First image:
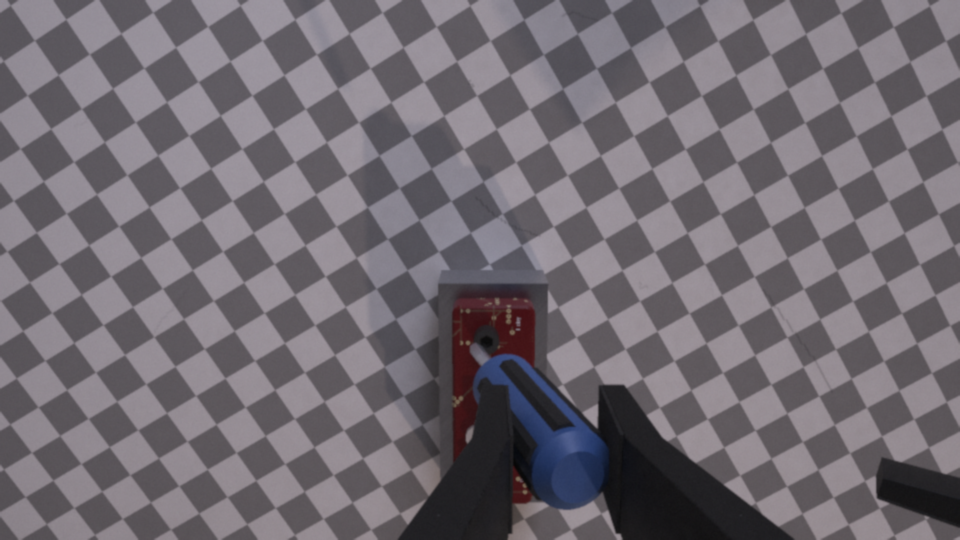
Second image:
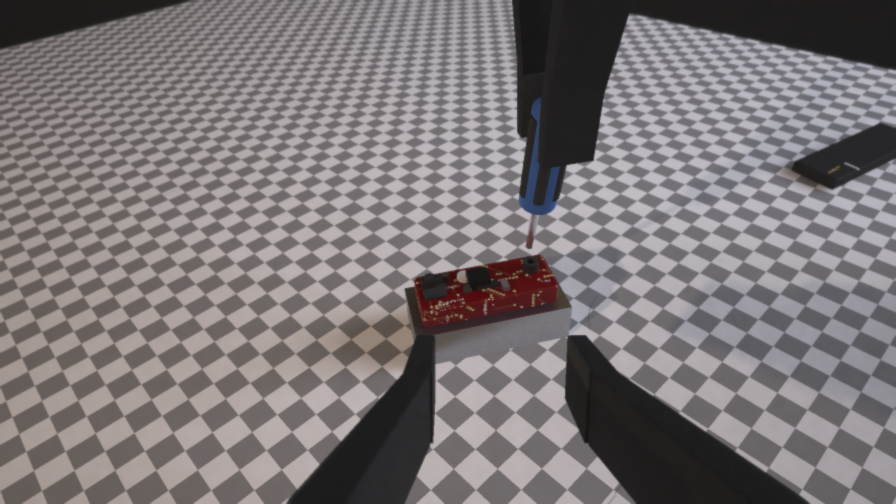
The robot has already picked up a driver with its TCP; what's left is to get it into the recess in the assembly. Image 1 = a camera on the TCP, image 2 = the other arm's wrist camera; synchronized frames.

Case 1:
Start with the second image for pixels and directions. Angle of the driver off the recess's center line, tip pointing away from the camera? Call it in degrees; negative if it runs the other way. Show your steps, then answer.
If it were straight, the driver would be seen about 51° from end-on
It's seen about 39° from end-on
Its back end leans 51 - 39 = 12° toward the camera, so its tip points away from the camera
Answer: +12
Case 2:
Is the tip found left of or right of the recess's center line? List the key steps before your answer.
Tip at (529, 246), recess at (530, 260)
Gap along the axis ≈ 6.4 mm
Pushed straight in, it lands at (528, 256)
Its miss has a component of 2.4 px left
Scale that way ≈ 2.03 px/mm
Offset = 2.4 / 2.03 = 1.2 mm
Answer: left
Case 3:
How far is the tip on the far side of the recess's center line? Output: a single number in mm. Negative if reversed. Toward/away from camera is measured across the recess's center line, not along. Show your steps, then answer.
The second image: tip at (529, 246), recess at (530, 260)
The first image: tip at (475, 348), recess at (486, 342)
Let g be the gap along the axis, d the offset away from the second image's camera, and s the offset to the right in the second image
s ≈ -1.2 mm
In the second image it looks 7.0 mm out along the axis: 0.76 g + 0.65 d = 7.0
In the first image it looks -3.5 mm across the axis (right is positive): -0.93 d + 0.38 s = -3.5
Solving: g = 6.4 mm, d = 3.3 mm
Answer: +3.3
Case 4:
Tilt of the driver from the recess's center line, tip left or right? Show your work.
Tip at (529, 246)
50 mm back along its center line: (542, 174)
If it were straight, that would be at (533, 157)
The difference has a component of 10.1 px right
At about 2.35 px/mm, that's 10.1 / 2.35 = 4.3 mm
Its back end leans asin(4.3 / 50) = 5° that way, so its tip points left
Answer: left
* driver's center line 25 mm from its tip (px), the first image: (496, 375)
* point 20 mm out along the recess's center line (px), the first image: (487, 362)
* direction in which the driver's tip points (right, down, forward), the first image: [-0.24, -0.19, 0.95]
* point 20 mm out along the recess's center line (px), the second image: (532, 228)
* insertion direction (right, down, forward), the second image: [0.05, 0.77, 0.63]
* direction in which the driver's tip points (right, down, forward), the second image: [0.00, 0.61, 0.79]
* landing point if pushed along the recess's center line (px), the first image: (475, 342)
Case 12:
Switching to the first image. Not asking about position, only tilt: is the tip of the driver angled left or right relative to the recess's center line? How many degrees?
14 deg left
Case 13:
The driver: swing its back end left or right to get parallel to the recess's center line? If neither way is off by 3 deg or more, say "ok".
left
